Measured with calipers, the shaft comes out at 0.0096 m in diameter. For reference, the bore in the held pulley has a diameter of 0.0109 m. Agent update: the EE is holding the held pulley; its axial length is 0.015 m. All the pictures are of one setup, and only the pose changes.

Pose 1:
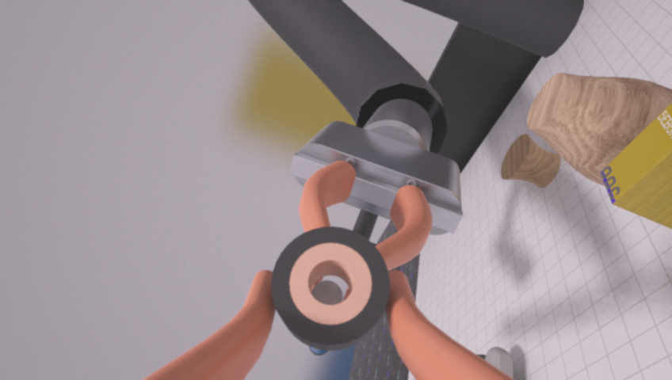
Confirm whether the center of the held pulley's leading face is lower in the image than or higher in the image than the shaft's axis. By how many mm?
Lower, 2 mm

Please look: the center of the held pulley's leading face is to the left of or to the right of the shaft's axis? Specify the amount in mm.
Right, 1 mm

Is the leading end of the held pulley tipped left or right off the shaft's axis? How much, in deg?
Right, 2.2°

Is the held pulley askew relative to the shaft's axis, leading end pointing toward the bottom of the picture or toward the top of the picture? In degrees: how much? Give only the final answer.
0.0°
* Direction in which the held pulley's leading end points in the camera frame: [-0.01, 0.44, 0.90]

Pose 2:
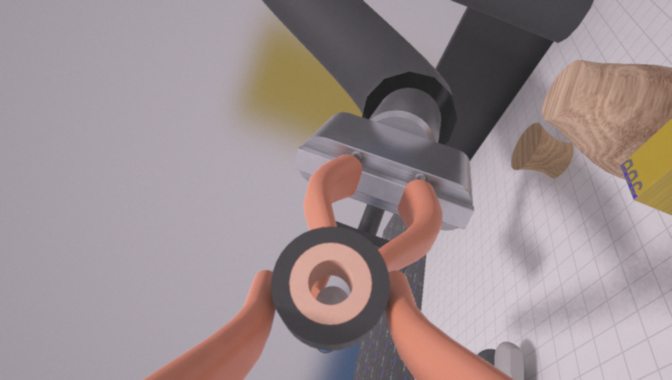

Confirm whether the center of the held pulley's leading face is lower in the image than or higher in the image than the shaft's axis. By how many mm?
Higher, 1 mm

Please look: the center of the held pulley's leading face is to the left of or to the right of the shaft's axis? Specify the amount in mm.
Left, 1 mm

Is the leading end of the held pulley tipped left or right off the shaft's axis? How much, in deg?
Right, 1.3°

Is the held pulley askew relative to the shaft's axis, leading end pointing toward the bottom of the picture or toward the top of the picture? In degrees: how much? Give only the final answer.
Down, 1.6°
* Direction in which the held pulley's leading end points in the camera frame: [-0.01, 0.44, 0.90]

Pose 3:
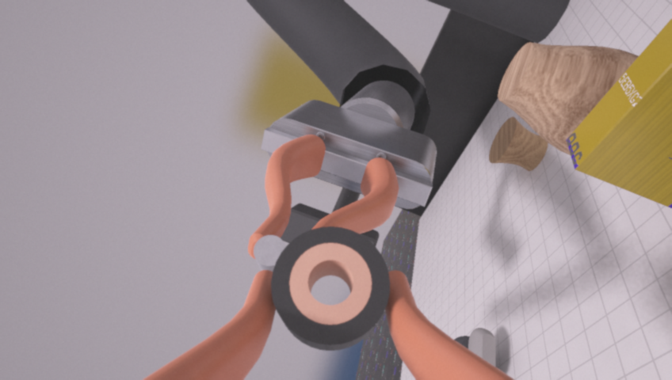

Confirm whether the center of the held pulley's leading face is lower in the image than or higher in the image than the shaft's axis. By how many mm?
Lower, 14 mm

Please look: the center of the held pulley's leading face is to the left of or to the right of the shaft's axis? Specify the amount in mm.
Right, 18 mm

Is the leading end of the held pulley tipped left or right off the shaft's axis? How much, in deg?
Right, 1.1°

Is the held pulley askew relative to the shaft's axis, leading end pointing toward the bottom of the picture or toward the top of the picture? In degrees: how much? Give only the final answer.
Down, 0.1°
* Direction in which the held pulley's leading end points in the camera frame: [-0.01, 0.44, 0.90]

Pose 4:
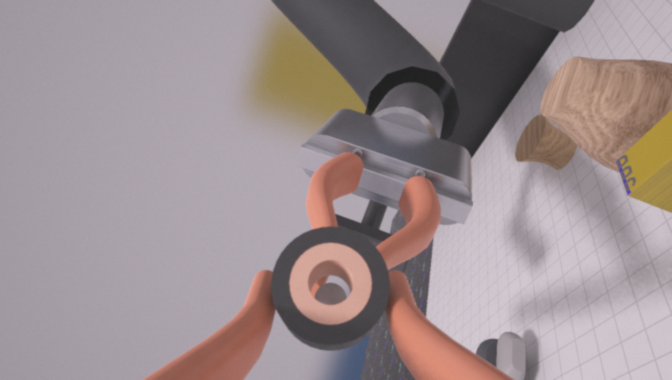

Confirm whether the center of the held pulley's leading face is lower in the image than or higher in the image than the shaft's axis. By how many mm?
Lower, 1 mm

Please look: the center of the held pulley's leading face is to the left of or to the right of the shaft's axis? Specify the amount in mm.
0 mm

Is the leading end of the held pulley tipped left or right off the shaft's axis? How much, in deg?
0.0°

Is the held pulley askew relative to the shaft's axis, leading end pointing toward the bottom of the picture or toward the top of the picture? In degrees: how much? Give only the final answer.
Down, 3.0°
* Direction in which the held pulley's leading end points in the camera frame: [-0.01, 0.44, 0.90]

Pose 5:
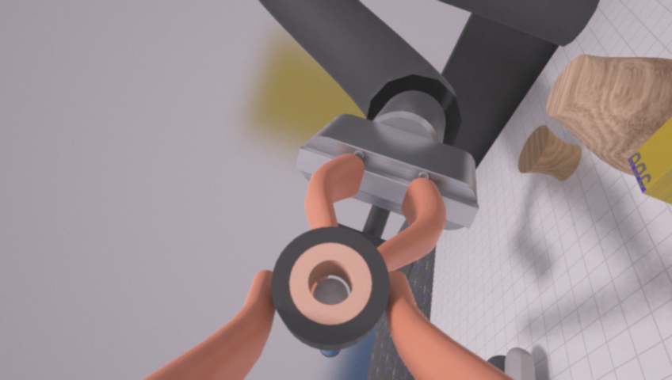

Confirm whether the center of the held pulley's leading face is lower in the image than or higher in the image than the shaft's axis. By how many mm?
0 mm

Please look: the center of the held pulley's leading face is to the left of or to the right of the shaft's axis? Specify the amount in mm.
0 mm

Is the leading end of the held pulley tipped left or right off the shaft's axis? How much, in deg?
0.0°

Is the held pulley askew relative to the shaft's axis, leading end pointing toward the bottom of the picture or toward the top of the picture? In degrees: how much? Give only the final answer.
0.0°
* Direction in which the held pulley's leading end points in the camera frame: [-0.01, 0.44, 0.90]

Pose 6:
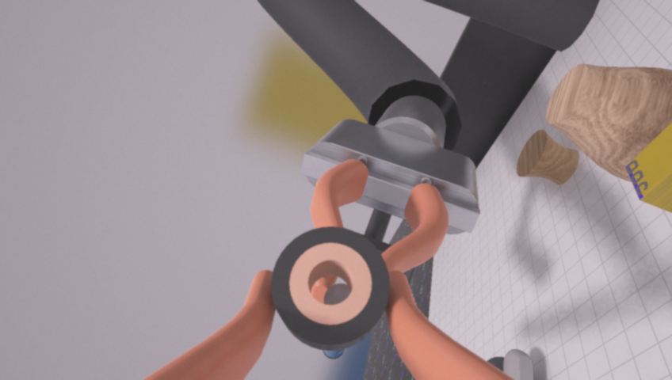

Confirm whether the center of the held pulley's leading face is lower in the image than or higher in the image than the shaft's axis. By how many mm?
0 mm

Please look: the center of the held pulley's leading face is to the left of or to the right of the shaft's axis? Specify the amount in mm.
Left, 3 mm

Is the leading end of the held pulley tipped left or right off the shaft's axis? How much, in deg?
Right, 0.5°

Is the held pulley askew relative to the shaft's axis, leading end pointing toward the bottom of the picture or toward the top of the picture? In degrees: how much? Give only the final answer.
Up, 0.1°
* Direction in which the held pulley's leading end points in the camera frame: [-0.01, 0.44, 0.90]

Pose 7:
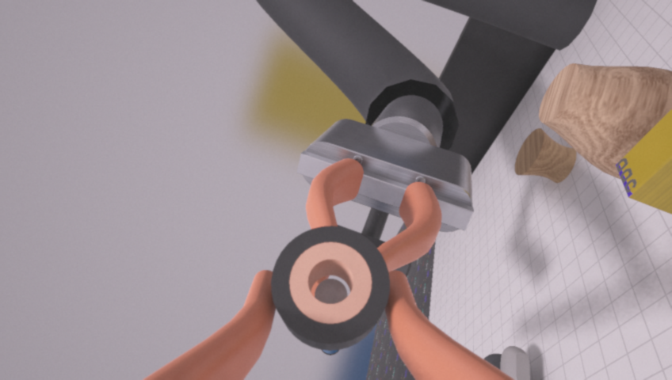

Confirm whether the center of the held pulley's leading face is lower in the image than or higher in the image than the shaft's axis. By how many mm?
Lower, 2 mm

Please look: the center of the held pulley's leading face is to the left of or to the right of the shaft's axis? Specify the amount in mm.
0 mm

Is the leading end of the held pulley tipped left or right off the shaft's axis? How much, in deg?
0.0°

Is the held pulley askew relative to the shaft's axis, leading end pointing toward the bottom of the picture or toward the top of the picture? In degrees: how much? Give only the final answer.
Down, 0.7°
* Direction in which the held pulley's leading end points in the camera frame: [-0.01, 0.45, 0.89]
